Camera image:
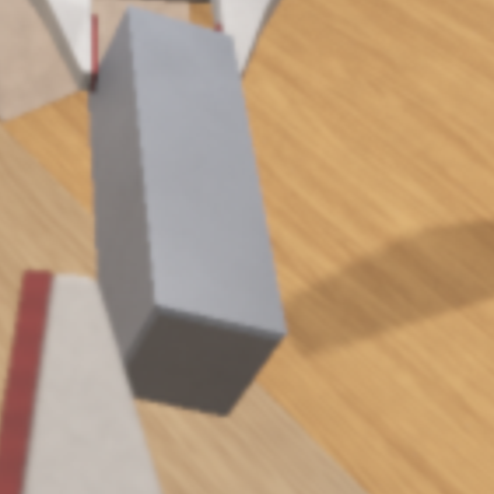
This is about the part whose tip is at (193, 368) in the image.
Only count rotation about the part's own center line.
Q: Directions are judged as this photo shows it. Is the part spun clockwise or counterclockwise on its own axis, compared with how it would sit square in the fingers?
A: Clockwise
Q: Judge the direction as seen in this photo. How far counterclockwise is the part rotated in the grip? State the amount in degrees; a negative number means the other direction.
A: -15.3
